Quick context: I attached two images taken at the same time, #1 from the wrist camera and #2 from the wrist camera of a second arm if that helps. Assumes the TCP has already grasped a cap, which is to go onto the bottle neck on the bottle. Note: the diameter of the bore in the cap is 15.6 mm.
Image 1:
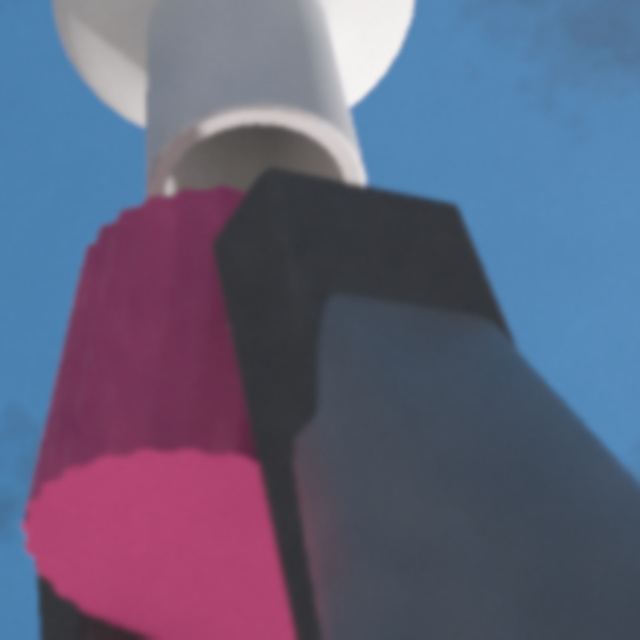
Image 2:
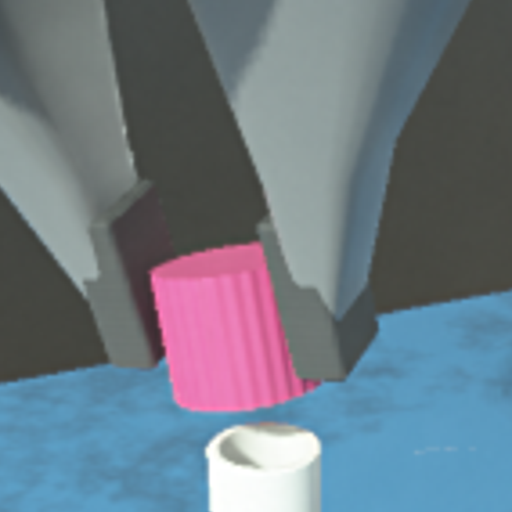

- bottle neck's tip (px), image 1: x=255, y=196
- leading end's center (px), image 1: x=238, y=297
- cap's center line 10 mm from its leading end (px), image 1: x=223, y=445
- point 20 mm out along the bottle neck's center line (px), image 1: x=284, y=446
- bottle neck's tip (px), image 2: x=264, y=446
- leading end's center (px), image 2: x=251, y=386
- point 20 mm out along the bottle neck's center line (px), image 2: x=257, y=302
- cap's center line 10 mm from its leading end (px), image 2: x=238, y=311
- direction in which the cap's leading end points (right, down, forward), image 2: [0.14, 0.93, 0.35]
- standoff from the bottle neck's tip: 7.9 mm
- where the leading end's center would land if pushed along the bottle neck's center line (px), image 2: x=254, y=440
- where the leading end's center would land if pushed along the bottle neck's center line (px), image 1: x=231, y=212
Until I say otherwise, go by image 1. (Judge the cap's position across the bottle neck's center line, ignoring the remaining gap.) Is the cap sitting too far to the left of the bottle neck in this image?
Yes
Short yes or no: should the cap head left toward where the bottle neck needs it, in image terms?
No
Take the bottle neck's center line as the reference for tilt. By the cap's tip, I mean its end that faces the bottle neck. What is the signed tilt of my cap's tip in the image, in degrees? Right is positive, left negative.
9°
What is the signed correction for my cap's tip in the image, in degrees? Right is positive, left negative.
-9°
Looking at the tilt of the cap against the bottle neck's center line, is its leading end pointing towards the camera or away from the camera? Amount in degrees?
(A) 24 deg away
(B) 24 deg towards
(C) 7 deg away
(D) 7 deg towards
D
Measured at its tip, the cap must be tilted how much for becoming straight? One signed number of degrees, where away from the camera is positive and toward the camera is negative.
+7°
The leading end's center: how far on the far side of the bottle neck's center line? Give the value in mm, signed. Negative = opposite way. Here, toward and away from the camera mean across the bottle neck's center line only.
1.2
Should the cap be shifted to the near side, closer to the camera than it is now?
Yes
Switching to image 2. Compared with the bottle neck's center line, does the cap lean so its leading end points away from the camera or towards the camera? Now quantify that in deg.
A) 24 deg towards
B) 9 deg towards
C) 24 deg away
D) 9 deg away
B
